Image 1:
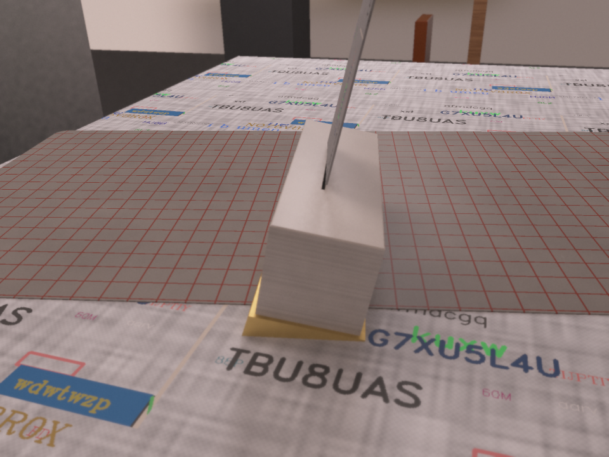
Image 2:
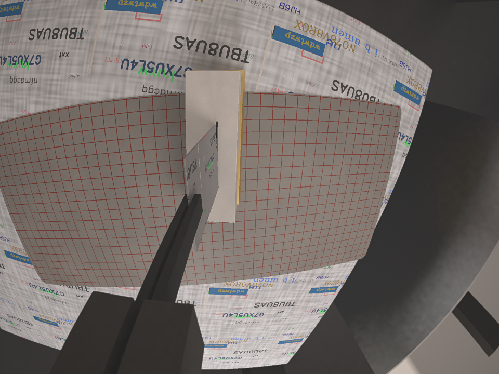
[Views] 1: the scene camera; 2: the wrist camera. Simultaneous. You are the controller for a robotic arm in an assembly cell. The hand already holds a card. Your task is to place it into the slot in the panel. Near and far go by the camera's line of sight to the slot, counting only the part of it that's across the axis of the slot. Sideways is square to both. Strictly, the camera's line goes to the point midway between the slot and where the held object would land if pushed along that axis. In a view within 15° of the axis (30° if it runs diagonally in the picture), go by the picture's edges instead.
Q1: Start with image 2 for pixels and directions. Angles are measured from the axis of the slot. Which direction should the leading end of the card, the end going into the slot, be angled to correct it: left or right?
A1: left
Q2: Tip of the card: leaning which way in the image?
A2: Right
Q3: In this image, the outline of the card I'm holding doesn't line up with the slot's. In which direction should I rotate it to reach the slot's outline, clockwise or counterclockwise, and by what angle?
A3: Clockwise, 3°.
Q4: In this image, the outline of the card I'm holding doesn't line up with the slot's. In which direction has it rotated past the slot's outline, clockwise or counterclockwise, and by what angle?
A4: Counterclockwise, 3°.
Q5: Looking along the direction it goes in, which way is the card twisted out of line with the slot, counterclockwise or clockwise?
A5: It's twisted 3° counterclockwise out of line.
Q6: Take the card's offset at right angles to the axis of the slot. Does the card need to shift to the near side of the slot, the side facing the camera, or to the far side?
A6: near
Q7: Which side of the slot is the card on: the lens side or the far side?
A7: the far side
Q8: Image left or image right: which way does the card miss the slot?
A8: Image right
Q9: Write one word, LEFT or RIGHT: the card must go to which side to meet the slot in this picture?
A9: LEFT
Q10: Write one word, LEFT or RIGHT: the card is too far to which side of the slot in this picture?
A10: RIGHT
